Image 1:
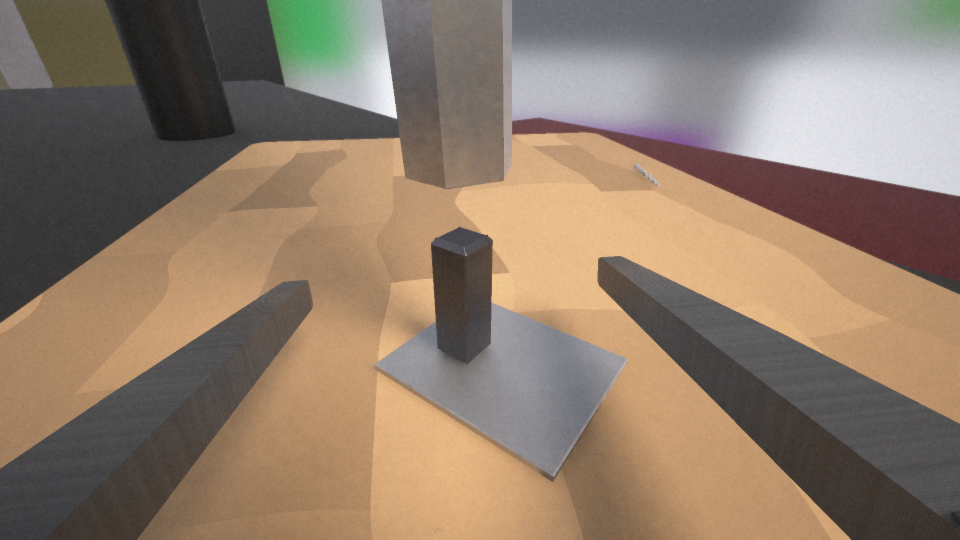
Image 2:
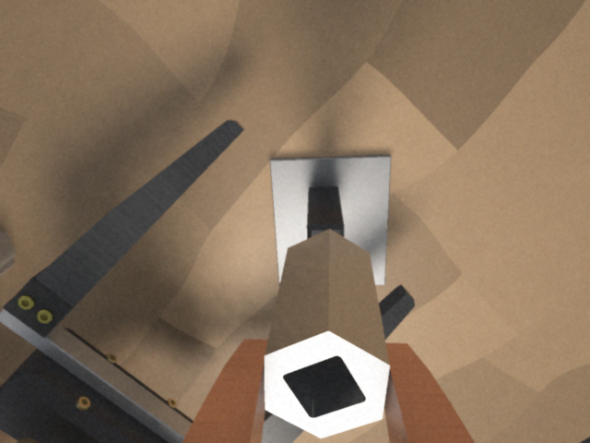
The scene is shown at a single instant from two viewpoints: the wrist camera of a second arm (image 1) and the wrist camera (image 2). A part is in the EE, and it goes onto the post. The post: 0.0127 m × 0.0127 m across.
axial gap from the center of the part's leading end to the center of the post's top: 18 mm
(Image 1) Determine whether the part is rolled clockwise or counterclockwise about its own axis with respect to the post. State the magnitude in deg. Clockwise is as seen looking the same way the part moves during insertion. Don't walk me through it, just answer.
counterclockwise, 26°
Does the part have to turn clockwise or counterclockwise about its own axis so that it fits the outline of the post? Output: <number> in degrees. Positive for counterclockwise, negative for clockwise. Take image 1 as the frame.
-26
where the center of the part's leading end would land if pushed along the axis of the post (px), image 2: (325, 242)
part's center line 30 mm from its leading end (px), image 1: (451, 33)
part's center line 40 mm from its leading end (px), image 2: (325, 364)
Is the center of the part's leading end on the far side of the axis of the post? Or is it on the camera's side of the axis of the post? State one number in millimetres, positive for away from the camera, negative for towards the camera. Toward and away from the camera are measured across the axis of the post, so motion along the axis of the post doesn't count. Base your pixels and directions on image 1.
0
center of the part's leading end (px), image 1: (460, 171)
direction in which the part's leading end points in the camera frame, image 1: [0.03, 0.86, 0.50]
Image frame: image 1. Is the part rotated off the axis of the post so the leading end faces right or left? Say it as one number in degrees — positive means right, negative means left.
2
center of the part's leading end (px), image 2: (327, 270)
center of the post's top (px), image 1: (461, 236)
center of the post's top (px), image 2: (325, 242)
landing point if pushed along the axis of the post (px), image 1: (462, 236)
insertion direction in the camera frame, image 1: [-0.01, 0.87, 0.49]
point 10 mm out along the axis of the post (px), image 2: (326, 257)
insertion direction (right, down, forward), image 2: [0.04, -0.42, 0.91]
